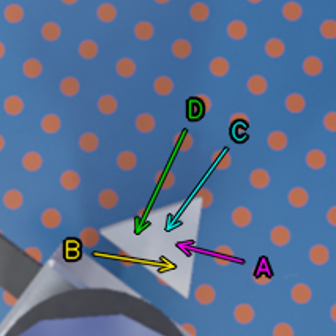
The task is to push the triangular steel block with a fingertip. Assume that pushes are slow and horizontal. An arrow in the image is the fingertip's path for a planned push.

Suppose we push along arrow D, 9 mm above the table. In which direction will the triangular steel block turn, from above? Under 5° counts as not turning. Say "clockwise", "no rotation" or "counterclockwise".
counterclockwise
